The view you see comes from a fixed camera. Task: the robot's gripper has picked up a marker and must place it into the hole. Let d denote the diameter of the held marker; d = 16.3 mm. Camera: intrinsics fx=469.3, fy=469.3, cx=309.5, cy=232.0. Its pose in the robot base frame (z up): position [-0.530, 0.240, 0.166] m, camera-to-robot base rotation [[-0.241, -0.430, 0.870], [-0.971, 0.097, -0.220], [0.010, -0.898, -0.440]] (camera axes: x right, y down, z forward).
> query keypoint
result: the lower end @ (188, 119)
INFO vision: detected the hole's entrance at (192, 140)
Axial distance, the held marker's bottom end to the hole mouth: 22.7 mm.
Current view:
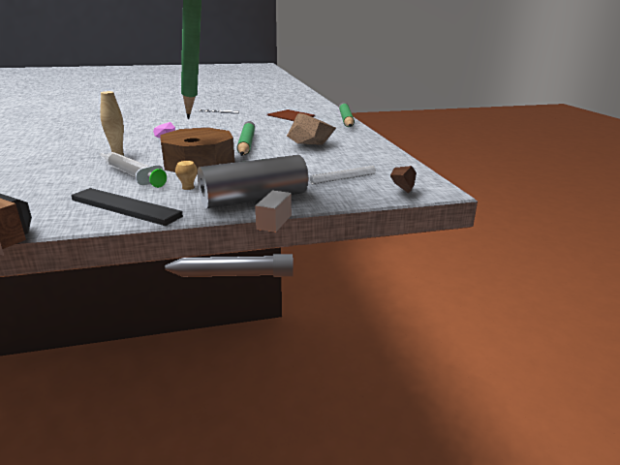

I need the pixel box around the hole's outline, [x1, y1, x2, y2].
[183, 138, 200, 142]
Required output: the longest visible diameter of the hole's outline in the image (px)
16 px
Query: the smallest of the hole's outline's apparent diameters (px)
4 px
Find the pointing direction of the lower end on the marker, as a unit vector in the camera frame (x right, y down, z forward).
[-0.19, 0.77, 0.61]
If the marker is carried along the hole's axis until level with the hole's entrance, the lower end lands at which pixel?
(190, 140)
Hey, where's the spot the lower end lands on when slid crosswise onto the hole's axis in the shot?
(189, 118)
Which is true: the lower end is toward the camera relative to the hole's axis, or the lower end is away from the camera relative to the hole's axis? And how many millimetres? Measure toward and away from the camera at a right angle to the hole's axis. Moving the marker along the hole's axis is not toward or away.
Can't tell exactly from this view: probably between 5.0 mm toward and 12.0 mm away. I'd look again from closer, or from another side.
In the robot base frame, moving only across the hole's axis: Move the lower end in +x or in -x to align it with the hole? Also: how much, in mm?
Hard to tell from this view: somewhere between 10.0 mm -x and 8.0 mm +x. I'd look again from closer, or from another side.
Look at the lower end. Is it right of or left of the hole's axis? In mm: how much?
Left, 1.6 mm
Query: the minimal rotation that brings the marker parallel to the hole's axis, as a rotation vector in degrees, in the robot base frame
[-7, 14, 0]
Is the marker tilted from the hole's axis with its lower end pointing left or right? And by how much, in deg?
Left, 7°
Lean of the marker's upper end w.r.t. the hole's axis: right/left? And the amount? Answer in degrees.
Right, 7°
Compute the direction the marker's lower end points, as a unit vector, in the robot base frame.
[0.24, 0.12, -0.96]
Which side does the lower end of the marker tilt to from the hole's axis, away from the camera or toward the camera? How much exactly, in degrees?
Away, 14°
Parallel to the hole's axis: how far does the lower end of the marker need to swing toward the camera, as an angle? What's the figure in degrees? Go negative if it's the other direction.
14
